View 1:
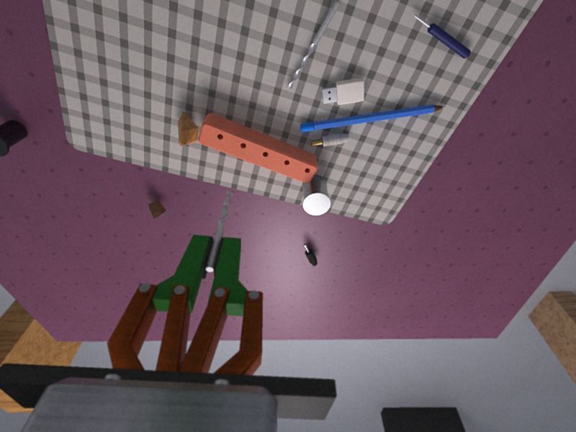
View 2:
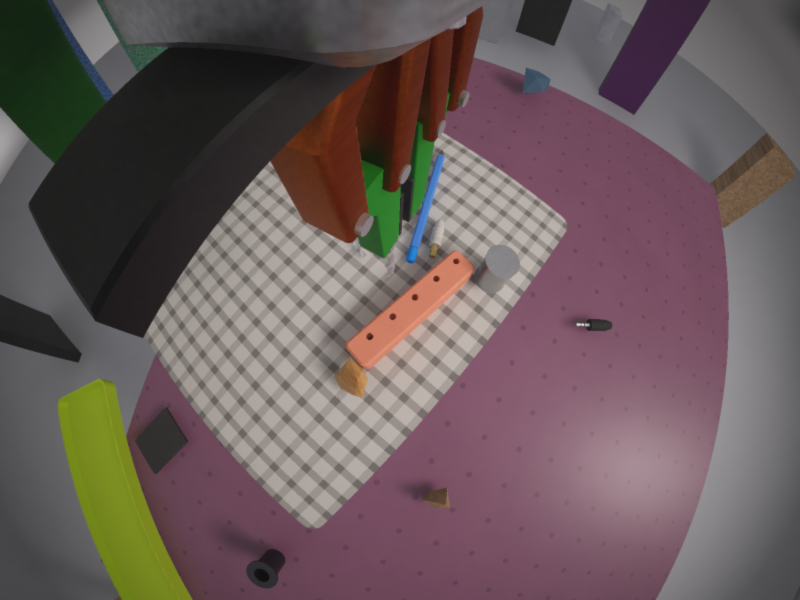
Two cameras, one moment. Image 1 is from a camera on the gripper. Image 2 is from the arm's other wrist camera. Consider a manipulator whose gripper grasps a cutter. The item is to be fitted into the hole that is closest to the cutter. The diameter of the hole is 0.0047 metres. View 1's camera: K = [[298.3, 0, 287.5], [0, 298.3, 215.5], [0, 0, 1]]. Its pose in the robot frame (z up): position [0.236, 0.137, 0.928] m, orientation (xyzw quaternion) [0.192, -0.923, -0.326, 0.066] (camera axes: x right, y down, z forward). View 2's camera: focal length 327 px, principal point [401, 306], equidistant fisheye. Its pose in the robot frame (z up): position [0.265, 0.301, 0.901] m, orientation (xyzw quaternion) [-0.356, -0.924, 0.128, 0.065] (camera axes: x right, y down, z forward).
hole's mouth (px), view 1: [243, 145]
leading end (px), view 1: [230, 192]
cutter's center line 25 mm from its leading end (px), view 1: [223, 215]
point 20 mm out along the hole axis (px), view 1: [240, 156]
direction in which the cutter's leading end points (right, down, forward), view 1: [0.00, -0.63, 0.78]
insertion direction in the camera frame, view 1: [0.00, -0.63, 0.78]
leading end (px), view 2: [389, 273]
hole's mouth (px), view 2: [392, 316]
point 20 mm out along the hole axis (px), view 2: [392, 308]
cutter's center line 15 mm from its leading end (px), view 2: [389, 260]
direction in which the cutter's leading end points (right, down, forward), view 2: [-0.03, 0.28, 0.96]
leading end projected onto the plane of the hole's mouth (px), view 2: [390, 315]
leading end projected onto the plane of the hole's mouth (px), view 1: [243, 144]
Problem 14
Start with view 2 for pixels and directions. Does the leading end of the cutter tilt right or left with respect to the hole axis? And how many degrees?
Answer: 0.2° left
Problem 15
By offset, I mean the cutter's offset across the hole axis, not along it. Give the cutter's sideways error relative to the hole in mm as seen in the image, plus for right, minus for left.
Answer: -1 mm
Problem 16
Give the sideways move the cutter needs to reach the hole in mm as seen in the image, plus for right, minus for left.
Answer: +1 mm
